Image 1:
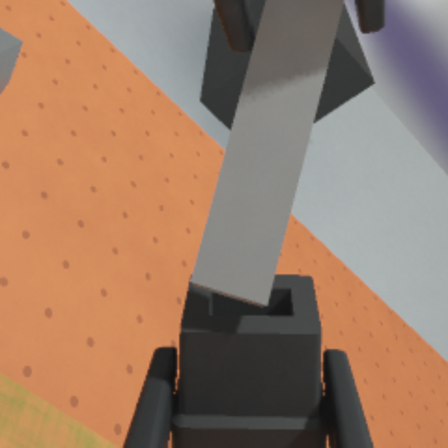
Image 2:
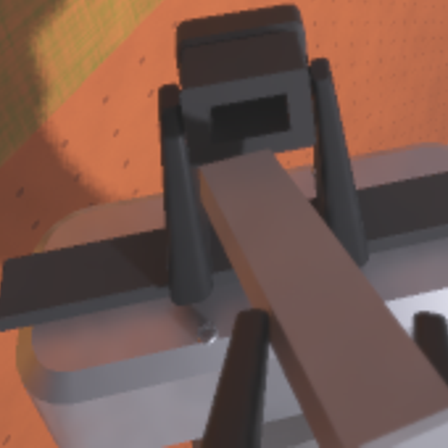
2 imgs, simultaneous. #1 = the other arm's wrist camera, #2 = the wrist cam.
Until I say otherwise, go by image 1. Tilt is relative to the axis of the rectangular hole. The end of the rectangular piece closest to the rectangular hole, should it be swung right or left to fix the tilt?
It should be swung right.

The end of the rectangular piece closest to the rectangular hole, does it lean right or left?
It leans left.

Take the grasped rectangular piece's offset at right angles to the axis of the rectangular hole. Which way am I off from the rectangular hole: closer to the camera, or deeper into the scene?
Closer to the camera.

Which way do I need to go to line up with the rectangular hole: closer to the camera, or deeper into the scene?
Deeper into the scene.

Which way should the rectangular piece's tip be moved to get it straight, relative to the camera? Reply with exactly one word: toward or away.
away

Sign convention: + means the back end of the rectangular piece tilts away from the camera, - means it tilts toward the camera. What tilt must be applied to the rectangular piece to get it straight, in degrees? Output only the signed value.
-11

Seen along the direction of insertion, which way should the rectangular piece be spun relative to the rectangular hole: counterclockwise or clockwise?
It should be spun counterclockwise.

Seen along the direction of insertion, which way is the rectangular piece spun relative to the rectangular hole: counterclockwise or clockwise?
It's spun clockwise.
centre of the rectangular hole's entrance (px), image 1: (251, 301)
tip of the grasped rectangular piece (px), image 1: (229, 290)
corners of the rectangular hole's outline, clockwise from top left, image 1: (211, 287), (291, 288), (294, 316), (208, 314)
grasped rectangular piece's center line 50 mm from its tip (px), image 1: (297, 28)
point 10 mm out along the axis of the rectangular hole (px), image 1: (252, 252)
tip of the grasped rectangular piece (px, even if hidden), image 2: (234, 172)
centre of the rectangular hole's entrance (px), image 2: (249, 119)
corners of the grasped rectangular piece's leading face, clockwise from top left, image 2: (202, 167), (264, 151), (266, 176), (204, 193)
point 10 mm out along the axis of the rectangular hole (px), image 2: (252, 150)
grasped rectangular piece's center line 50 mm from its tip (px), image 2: (329, 328)
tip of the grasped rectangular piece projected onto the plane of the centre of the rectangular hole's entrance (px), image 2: (233, 151)
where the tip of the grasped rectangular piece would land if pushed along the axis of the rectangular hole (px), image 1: (228, 323)

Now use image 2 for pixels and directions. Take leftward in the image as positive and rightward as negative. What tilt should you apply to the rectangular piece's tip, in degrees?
-14°

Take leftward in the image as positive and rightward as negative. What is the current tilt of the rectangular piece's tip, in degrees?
14°
